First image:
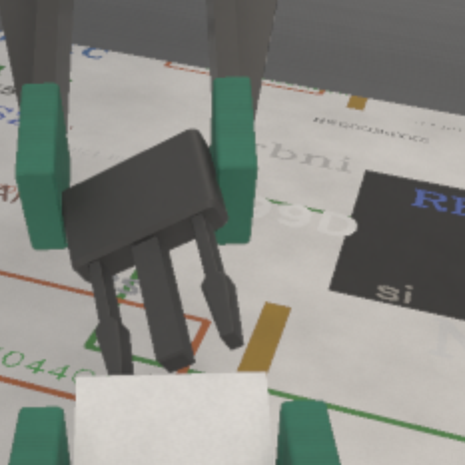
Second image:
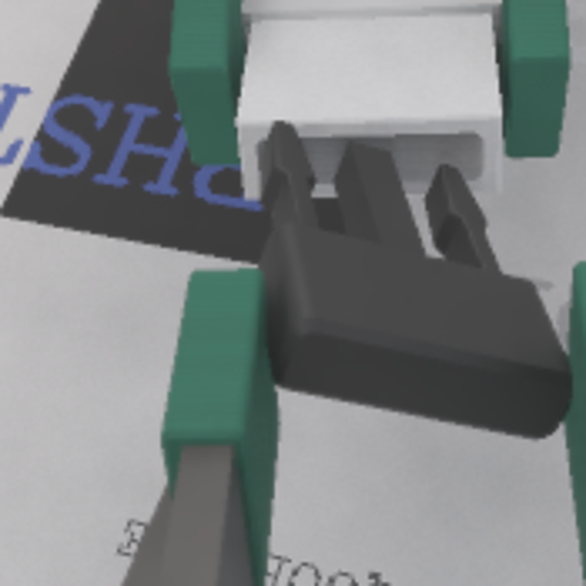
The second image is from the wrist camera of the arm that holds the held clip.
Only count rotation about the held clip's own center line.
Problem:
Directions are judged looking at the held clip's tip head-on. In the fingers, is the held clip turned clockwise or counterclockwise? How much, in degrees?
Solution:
23° counterclockwise
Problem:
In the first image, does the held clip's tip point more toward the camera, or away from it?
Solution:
toward
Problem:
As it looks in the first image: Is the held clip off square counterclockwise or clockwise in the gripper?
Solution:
counterclockwise
